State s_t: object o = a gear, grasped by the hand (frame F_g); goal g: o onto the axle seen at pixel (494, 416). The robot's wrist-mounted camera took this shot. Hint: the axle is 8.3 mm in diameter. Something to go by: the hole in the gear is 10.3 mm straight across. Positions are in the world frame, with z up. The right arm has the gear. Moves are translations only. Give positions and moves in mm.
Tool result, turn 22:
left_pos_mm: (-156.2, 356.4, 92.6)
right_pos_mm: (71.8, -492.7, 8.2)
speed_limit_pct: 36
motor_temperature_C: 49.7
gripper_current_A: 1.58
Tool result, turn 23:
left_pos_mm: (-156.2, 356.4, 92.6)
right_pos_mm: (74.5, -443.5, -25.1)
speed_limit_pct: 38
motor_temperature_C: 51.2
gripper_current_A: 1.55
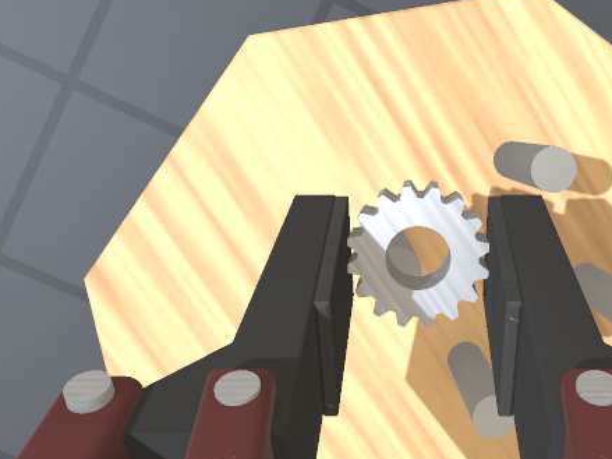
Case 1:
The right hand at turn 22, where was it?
(71.8, -492.7, 8.2)
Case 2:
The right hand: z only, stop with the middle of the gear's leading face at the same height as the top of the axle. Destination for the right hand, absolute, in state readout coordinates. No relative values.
(74.5, -443.5, -31.1)
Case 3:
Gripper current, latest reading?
1.55 A
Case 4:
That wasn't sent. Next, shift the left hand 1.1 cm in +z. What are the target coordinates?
(-156.2, 356.4, 103.6)
